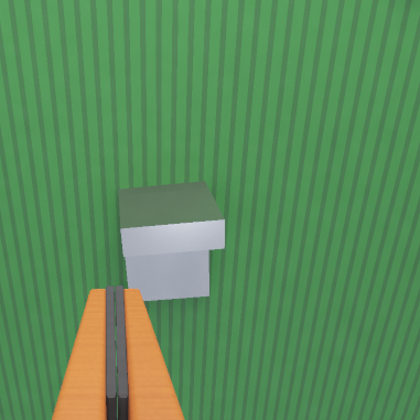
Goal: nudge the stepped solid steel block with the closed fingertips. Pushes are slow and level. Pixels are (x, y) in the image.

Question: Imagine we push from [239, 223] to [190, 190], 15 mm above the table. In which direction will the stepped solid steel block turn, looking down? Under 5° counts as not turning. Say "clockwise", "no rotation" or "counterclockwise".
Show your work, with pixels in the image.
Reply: In the image, it goes mostly left.
The center of mass is at [166, 234].
The push's line passes above the center of mass.
Pushing left, above the center of mass, turns it counterclockwise.
Answer: counterclockwise
